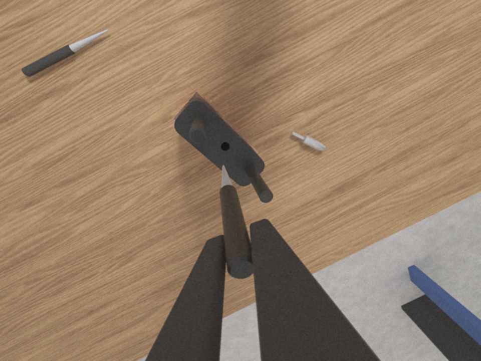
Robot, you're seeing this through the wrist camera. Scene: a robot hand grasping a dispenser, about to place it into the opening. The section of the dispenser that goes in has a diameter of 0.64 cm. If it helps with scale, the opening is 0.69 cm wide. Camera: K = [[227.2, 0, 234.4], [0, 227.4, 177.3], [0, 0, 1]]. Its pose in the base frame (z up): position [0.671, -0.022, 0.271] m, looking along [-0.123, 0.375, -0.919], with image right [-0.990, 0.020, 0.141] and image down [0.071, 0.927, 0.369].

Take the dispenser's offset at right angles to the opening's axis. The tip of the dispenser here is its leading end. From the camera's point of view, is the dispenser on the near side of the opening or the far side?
The far side.
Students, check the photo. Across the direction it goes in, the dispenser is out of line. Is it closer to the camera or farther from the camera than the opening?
Farther
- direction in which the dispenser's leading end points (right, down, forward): [-0.10, -0.36, 0.93]
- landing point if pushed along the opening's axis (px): [219, 153]
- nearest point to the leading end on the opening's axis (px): [230, 157]
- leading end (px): [223, 166]
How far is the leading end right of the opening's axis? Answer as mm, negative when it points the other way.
-6
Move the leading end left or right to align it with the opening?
right
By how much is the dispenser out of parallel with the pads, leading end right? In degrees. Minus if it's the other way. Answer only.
-5
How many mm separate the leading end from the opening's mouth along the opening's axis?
Hard to tell from this far: probably 17 to 35 mm. A closer look would settle it.
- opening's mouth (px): [225, 146]
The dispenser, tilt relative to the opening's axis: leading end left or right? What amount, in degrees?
right, 2°
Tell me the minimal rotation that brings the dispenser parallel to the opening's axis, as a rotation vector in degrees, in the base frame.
[0, -2, 0]
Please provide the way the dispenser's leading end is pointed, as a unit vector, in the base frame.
[-0.04, 0.01, -1.00]
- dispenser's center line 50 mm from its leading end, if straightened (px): [233, 202]
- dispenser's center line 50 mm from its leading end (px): [229, 201]
